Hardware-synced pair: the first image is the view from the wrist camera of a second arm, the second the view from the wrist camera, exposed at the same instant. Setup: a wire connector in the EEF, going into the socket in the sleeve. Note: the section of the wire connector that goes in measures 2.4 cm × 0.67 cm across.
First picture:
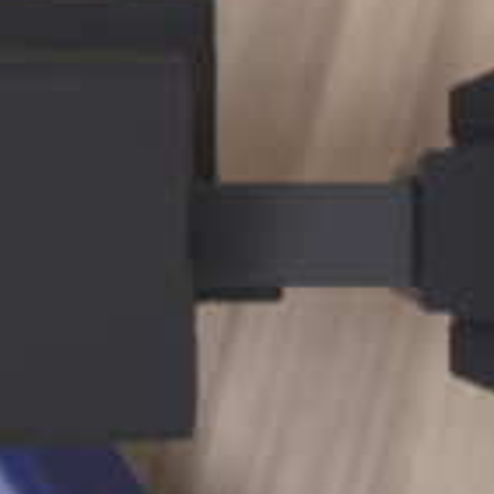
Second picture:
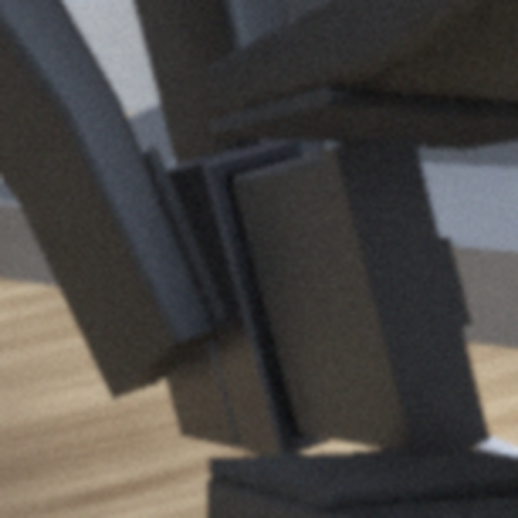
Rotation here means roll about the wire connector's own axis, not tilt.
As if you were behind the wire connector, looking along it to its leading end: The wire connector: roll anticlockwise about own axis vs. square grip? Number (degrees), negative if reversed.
17

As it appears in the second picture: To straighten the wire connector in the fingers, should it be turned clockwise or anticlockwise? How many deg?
Clockwise, 17°

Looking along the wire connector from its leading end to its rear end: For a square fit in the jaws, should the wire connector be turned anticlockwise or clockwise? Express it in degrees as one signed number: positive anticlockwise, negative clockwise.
17
